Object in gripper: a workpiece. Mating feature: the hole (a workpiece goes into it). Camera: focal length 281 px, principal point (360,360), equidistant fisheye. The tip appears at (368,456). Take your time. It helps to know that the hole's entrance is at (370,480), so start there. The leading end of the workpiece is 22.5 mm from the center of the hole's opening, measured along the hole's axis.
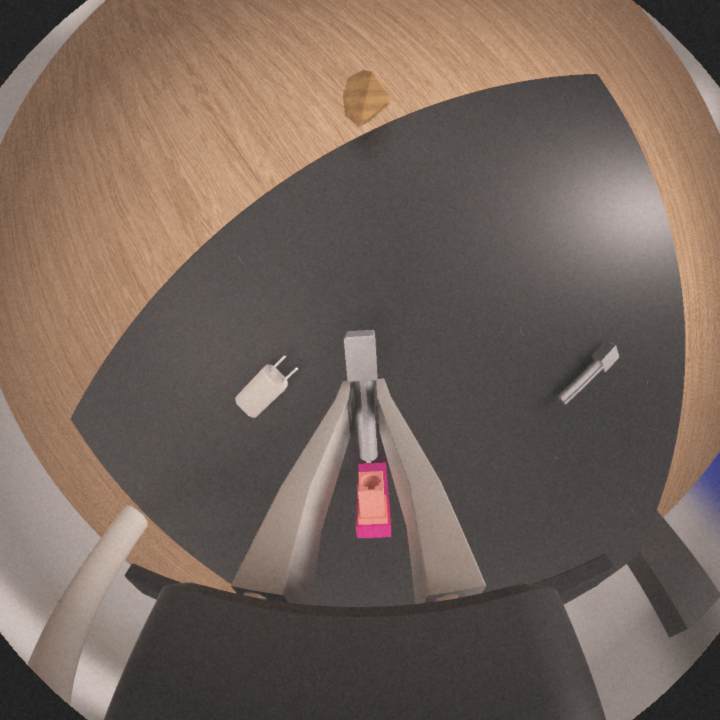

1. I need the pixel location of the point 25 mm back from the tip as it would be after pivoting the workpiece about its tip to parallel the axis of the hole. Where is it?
(366,423)

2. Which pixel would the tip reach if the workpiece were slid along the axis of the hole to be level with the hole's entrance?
(370,481)

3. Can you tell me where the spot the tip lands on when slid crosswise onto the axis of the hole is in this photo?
(369,455)

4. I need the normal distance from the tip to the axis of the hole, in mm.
0.5 mm
